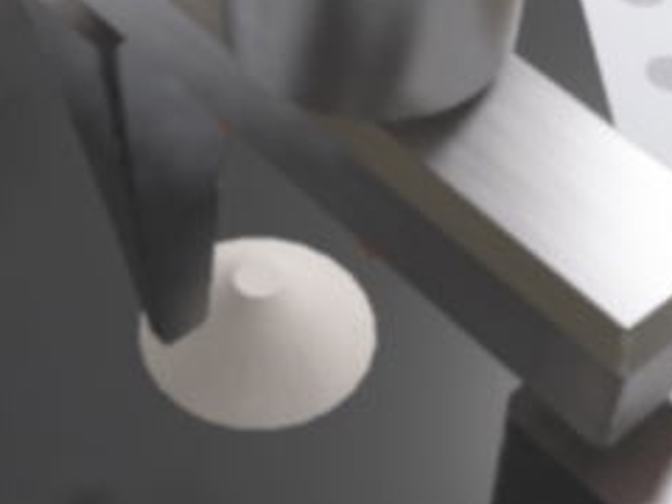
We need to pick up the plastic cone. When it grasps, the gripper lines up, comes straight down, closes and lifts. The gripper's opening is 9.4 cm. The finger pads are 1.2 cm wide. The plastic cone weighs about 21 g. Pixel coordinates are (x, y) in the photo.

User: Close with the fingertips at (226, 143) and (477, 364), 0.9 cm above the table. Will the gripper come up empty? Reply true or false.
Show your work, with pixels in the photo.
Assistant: Way in: clear.
Between the pads: nothing. They close 0.4 cm short of it.
Answer: true
